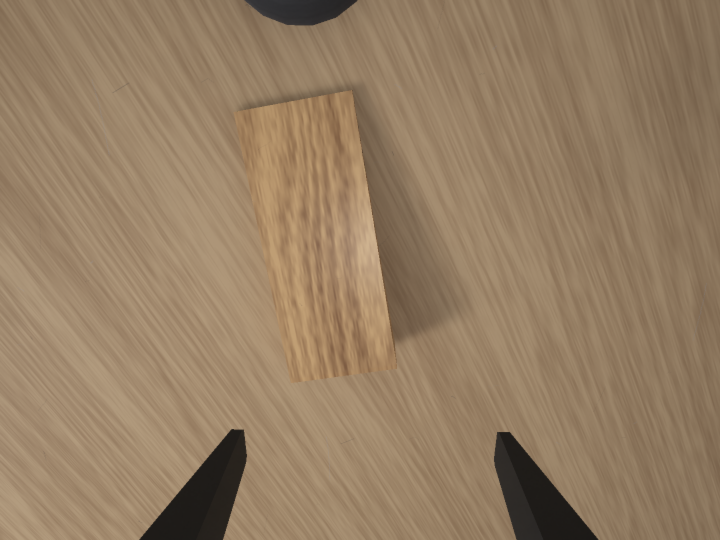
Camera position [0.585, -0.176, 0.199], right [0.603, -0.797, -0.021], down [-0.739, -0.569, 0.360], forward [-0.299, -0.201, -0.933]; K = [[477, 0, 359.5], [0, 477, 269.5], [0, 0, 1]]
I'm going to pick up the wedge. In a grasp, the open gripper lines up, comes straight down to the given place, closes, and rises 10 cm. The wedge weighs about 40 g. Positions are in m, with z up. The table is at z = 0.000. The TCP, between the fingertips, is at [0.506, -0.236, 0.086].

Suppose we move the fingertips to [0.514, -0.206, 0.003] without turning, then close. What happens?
It's held firmly, and lifts cleanly.

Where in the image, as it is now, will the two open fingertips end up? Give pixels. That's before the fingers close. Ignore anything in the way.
[241, 267] and [409, 268]

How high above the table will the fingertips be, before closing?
0.003 m
